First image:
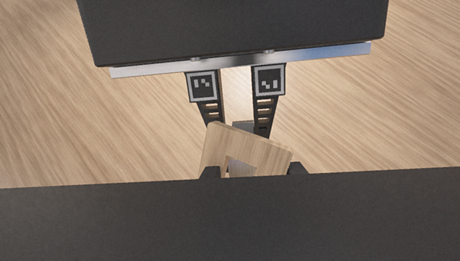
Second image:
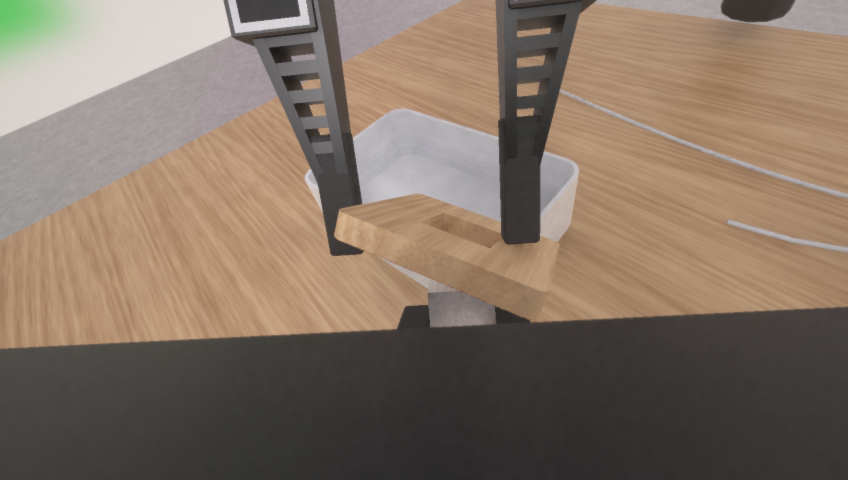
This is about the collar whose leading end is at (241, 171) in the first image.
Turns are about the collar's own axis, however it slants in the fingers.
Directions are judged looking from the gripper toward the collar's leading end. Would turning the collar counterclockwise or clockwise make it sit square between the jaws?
counterclockwise
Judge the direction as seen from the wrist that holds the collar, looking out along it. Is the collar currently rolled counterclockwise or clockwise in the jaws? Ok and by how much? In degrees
19 degrees clockwise
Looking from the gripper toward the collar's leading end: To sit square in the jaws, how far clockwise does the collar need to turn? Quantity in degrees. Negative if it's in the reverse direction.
-19
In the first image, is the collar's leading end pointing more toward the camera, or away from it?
away
